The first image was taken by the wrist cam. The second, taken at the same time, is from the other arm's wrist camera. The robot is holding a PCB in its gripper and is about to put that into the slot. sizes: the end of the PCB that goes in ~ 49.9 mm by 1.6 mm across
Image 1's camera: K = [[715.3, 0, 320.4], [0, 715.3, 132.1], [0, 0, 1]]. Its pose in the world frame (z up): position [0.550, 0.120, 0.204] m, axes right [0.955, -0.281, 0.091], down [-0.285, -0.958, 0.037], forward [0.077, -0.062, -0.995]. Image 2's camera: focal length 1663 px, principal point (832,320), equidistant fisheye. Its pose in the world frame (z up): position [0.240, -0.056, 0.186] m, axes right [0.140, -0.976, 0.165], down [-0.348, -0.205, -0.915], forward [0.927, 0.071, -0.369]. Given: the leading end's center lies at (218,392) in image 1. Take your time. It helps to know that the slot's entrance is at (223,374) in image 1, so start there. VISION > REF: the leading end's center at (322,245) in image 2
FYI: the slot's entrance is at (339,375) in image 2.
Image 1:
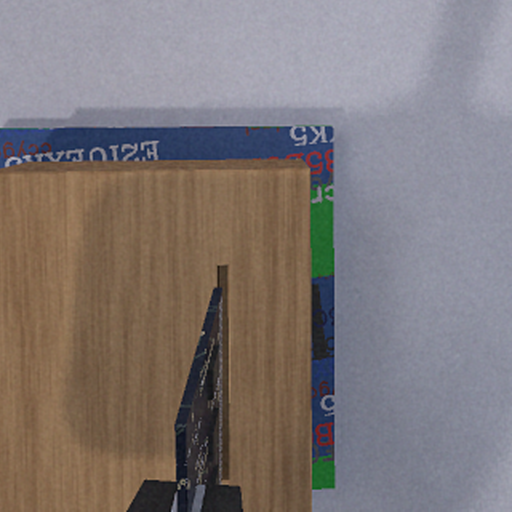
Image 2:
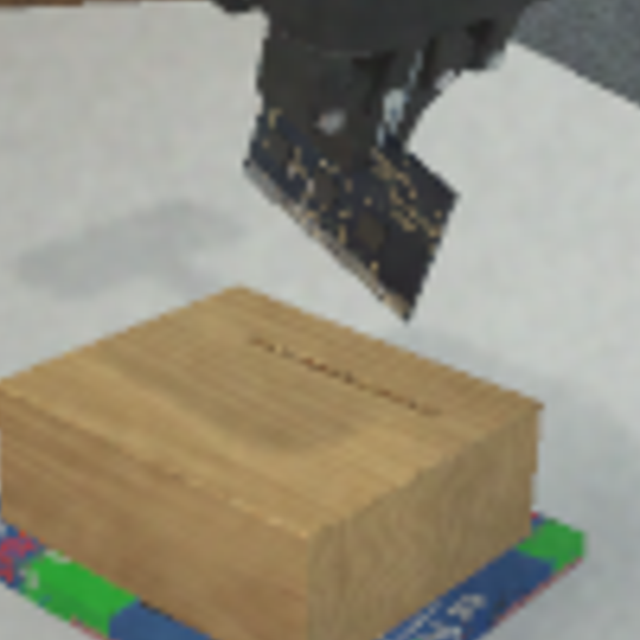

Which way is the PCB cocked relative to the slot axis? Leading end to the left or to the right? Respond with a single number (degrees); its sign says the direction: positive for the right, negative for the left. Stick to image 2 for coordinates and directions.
-12
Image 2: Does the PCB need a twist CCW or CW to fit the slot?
It needs a 3° twist CCW.
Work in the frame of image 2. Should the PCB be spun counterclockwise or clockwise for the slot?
Counterclockwise
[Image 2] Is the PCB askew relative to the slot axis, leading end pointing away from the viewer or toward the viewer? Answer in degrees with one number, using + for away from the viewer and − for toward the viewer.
+19
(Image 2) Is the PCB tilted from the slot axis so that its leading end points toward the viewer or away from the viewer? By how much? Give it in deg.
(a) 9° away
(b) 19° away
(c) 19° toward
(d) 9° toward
b
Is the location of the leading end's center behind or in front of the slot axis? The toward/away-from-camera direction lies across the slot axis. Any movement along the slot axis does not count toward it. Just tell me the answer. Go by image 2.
Behind
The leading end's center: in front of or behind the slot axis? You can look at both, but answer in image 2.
Behind
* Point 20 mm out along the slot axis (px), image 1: (219,410)
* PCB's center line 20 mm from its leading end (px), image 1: (199,478)
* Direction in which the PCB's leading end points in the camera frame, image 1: [0.03, -0.39, 0.92]
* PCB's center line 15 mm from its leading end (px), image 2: (341,188)
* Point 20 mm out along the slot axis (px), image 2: (344,284)
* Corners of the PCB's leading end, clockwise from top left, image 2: (242,175), (248,173), (408,319), (403,322)
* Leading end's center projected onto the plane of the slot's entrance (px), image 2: (316,365)
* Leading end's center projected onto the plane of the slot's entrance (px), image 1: (224,347)
